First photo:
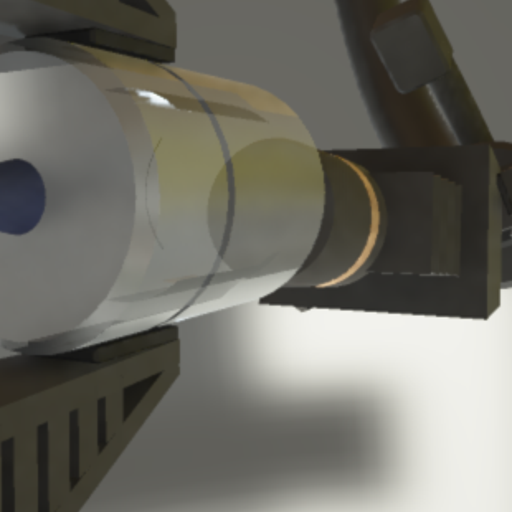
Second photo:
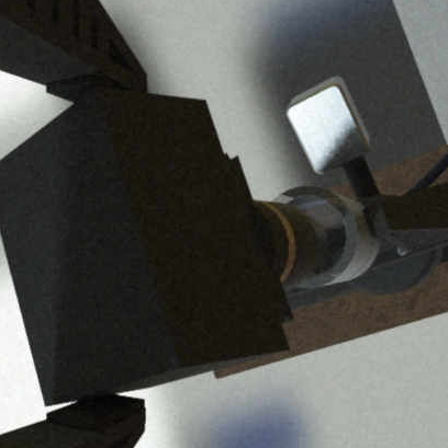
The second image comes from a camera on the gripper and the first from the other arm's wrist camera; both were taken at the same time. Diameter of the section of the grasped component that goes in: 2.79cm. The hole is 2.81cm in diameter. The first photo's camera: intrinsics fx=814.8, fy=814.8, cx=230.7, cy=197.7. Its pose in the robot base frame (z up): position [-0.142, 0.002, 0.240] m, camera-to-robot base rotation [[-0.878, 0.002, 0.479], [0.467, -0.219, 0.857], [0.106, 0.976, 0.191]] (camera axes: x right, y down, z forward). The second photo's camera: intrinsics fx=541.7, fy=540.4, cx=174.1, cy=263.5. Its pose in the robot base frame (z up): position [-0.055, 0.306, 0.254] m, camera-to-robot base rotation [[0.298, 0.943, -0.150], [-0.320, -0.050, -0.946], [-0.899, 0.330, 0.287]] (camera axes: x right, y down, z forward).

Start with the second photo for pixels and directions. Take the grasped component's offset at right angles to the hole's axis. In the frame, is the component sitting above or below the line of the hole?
Below
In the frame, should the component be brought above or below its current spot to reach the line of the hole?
Above
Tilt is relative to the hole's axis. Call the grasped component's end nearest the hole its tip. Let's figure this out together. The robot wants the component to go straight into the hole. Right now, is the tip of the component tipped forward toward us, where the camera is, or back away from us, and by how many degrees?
Forward toward us, 6 degrees.
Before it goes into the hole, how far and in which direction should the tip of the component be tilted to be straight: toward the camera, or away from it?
6° away from the camera
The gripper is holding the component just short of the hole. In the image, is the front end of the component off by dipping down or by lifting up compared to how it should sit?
up
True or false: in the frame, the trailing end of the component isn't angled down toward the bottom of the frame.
False
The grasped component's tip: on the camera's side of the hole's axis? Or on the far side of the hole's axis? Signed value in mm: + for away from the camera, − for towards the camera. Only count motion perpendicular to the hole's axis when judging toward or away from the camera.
2.1
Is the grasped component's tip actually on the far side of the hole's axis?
Yes
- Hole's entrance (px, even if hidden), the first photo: (221,193)
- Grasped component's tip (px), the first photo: (268,210)
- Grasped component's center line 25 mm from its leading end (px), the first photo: (320,220)
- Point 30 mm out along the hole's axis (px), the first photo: (297,191)
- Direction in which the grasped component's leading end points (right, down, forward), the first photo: [-0.49, -0.10, -0.87]
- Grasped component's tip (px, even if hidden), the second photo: (276,246)
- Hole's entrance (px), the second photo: (304,237)
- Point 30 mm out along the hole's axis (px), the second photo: (275,234)
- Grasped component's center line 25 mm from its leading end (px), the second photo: (237,248)
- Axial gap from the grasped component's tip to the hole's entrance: 22.3 mm
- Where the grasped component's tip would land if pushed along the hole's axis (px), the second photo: (297,247)
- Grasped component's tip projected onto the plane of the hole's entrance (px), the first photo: (207,214)
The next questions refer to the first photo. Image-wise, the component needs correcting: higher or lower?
Higher
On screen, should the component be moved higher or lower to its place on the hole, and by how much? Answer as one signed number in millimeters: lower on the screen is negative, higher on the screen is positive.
+3.4 mm
